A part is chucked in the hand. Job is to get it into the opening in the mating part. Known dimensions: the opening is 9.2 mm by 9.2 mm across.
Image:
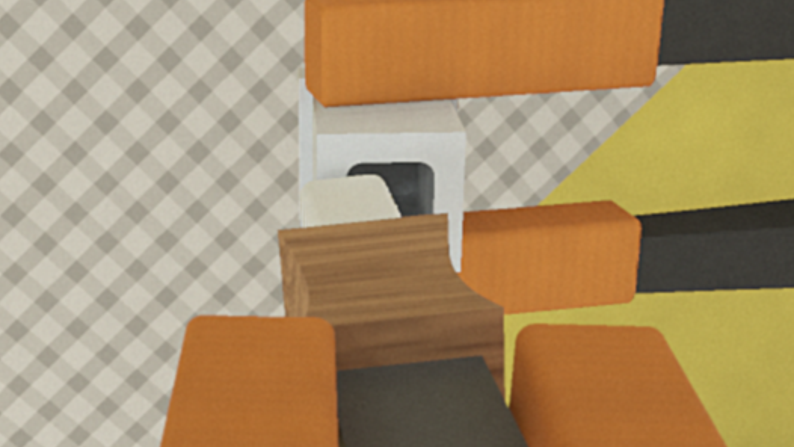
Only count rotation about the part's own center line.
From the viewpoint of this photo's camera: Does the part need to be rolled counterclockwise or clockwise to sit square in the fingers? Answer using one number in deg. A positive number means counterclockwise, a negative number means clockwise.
-6

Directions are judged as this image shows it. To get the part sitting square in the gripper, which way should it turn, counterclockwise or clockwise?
Clockwise

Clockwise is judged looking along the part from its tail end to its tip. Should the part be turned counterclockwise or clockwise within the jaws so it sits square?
Clockwise
